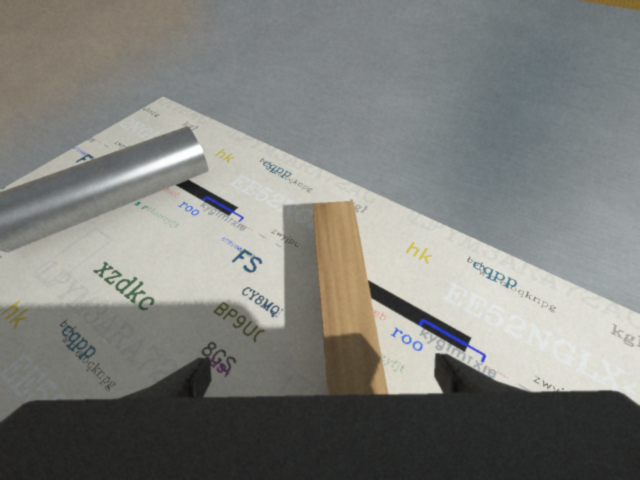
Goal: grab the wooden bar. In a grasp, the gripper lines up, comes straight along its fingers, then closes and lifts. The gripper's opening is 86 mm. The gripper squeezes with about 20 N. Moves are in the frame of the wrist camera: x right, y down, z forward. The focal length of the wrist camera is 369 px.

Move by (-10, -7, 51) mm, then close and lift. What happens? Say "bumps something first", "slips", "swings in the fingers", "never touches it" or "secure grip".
secure grip

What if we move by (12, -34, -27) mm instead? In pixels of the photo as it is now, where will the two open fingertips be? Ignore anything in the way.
(222, 290) and (498, 285)

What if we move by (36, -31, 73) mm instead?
(309, 271) and (457, 268)

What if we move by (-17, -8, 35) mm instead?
(196, 325) and (375, 322)

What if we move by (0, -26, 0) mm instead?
(211, 300) and (434, 296)
